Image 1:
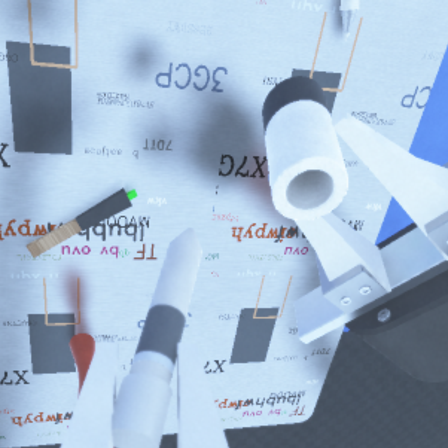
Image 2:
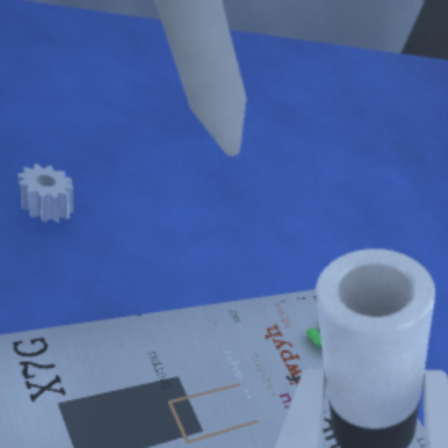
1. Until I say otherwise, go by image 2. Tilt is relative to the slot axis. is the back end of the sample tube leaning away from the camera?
yes
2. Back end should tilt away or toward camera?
toward
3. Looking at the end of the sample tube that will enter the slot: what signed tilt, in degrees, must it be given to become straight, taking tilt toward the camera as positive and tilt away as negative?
-8°
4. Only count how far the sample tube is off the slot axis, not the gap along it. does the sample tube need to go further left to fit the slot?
no
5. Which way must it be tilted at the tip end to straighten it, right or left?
left
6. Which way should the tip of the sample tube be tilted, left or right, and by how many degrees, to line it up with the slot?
Left, 4 degrees
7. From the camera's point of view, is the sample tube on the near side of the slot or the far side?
The far side.
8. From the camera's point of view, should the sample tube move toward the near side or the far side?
Toward the near side.
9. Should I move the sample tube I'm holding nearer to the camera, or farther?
I should move it nearer.
